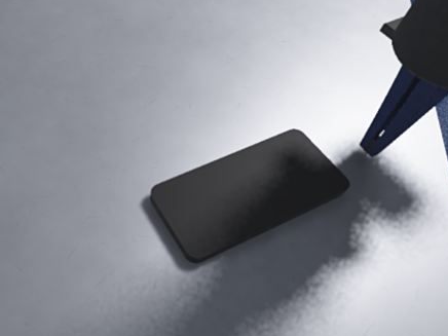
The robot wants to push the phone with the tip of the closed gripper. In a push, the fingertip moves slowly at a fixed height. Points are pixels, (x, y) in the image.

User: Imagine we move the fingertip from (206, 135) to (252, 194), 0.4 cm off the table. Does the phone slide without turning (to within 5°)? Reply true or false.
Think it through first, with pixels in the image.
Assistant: In the image, it goes mostly down.
The center of mass is at (249, 190).
The push's line passes through the center of mass.
Pushing down, through the center of mass, slides it with almost no turn.
Answer: true
